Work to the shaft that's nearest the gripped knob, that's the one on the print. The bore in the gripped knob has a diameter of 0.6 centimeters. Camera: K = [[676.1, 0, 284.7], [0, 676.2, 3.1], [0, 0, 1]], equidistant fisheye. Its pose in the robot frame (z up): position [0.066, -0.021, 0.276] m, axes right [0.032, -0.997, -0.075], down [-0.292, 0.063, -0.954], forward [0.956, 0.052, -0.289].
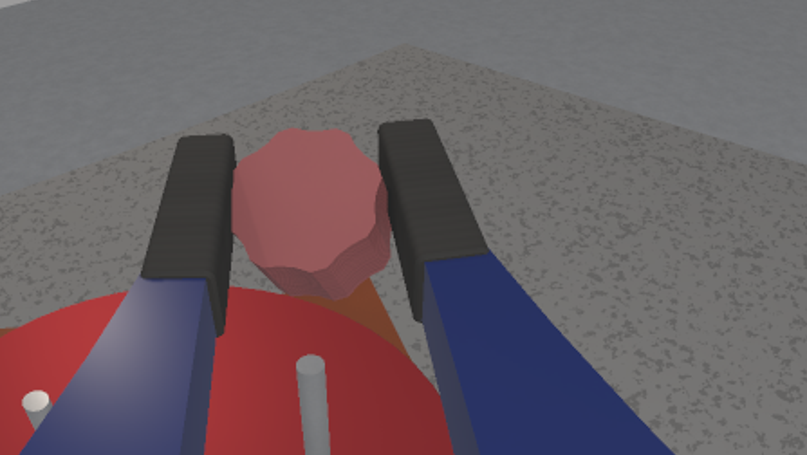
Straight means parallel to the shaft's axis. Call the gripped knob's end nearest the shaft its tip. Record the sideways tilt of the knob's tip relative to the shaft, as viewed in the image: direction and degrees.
Right, 12°

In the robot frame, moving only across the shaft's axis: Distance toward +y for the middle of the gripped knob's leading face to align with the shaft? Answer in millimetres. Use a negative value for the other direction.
+4.3

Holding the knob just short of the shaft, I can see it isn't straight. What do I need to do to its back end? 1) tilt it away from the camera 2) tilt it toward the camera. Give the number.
1

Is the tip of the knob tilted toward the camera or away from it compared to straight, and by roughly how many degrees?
Away from the camera, 31°

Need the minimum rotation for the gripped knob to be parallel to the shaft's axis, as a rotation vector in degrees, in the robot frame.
[12, 31, 0]

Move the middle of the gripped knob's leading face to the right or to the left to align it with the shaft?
left

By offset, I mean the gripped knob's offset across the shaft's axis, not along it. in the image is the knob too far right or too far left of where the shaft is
too far right

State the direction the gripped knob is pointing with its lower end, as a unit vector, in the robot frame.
[0.51, -0.20, -0.84]
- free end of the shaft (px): (310, 364)
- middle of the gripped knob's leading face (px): (325, 233)
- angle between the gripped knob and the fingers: 60°
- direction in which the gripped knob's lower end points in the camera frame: [0.27, 0.64, 0.72]
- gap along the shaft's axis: 32.7 mm
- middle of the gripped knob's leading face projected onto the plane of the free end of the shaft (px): (332, 361)
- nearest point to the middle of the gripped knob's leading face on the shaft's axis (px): (299, 237)
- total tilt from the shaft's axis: 33°
